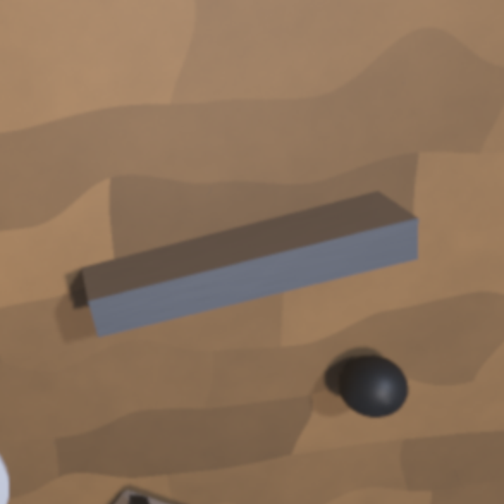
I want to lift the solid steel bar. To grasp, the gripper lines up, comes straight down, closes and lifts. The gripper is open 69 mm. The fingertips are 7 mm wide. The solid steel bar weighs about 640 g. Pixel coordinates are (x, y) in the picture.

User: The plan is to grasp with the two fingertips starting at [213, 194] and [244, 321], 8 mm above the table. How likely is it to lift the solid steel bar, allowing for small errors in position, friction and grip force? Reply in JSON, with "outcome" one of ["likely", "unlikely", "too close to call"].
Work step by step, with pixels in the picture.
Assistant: Way in: clear.
The fingers overlap it by 24 mm from their tips.
Width at the pads: 19 mm
Once gripped, the pads press on it head-on.
Weight: about 640 g
Center of mass: [239, 263], 2 mm horizontally from the middle of where it's gripped
The pads can hold that.
Answer: {"outcome": "likely"}
